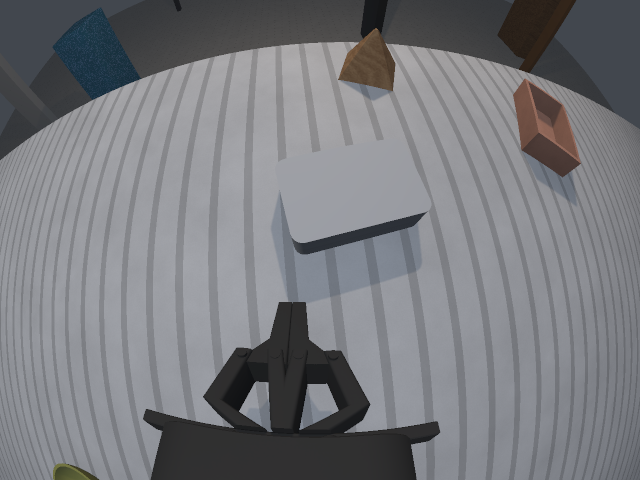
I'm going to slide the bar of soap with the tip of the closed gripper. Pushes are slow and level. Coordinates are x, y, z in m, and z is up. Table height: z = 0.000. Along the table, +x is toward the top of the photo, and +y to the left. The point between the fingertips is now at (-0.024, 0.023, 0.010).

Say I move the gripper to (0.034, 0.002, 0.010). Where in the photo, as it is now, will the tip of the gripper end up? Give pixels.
(330, 216)

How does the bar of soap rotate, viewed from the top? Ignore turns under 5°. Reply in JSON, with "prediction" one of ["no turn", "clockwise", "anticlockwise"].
{"prediction": "clockwise"}

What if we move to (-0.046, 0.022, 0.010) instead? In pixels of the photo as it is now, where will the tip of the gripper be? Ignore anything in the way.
(296, 352)
